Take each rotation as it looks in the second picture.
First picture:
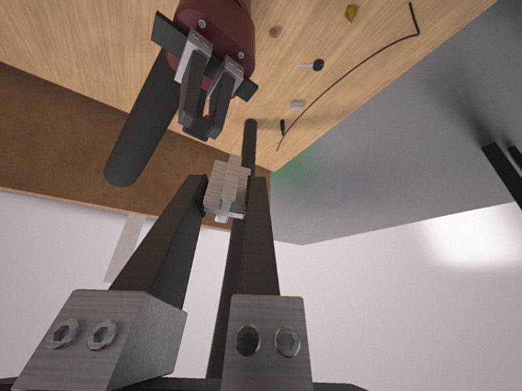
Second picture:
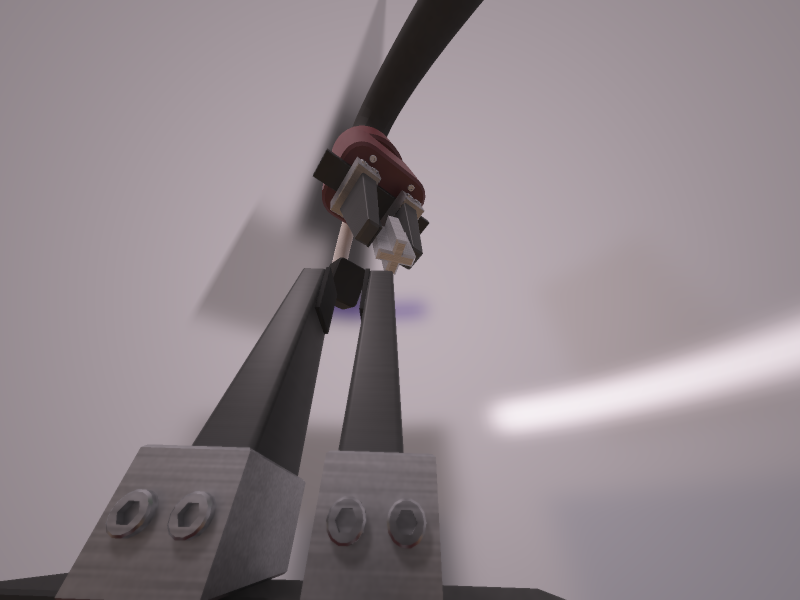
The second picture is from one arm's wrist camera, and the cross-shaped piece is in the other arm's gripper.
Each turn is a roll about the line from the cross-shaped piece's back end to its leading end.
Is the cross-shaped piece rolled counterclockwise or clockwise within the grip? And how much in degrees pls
18° counterclockwise
